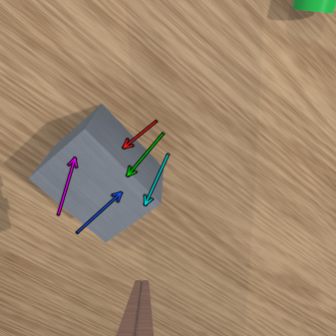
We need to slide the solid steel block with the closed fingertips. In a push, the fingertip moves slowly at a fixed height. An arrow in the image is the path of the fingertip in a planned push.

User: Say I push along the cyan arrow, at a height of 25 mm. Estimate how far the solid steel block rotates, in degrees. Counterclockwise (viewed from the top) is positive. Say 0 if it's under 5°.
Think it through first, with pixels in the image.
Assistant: The push goes from [168, 154] to [145, 204].
In the image, it goes mostly down.
The center of mass is at [103, 172].
The push's line passes right of the center of mass.
Pushing down, right of the center of mass, turns it clockwise.
Answer: -32
